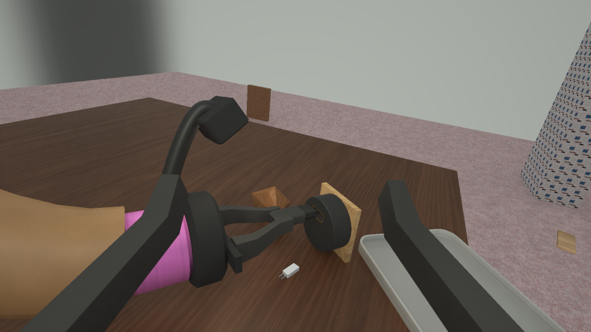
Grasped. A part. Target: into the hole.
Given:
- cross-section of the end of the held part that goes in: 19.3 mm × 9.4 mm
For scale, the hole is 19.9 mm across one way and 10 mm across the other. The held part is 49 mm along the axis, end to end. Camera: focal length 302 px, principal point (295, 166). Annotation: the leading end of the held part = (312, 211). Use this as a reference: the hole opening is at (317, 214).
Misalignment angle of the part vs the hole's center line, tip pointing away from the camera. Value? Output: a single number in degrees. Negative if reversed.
1

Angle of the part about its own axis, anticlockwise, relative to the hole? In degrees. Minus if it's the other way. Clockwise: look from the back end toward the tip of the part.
8
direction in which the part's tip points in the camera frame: [0.86, -0.12, 0.50]
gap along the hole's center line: 7.0 mm
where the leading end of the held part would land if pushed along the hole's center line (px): (317, 209)
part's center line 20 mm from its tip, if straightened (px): (296, 214)
